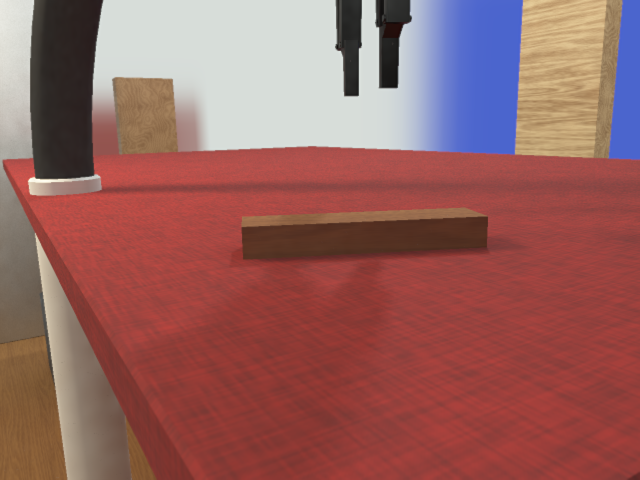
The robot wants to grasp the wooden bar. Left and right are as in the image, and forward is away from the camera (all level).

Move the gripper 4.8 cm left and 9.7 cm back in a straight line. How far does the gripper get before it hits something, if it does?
All the way
